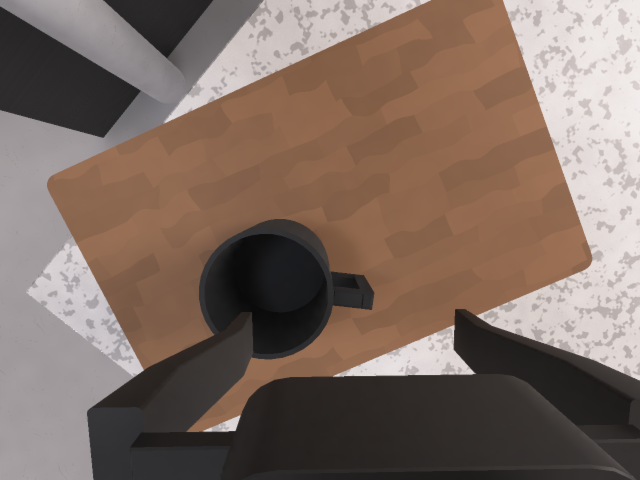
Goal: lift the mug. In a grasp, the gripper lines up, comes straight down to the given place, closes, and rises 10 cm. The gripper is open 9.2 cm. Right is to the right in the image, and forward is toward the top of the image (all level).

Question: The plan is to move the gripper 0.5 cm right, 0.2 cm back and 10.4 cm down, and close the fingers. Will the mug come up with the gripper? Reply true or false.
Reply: true

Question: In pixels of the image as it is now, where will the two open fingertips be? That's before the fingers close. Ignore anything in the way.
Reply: (283, 281) and (407, 280)

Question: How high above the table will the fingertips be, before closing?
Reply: 4.5 cm

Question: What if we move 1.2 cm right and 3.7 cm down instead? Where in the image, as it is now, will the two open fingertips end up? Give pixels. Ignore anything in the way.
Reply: (286, 307) and (450, 305)

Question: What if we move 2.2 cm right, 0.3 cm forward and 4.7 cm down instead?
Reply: (304, 297) and (461, 295)

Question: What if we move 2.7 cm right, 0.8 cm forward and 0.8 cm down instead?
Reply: (312, 309) and (505, 306)

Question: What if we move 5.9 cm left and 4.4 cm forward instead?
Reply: (115, 237) and (325, 235)
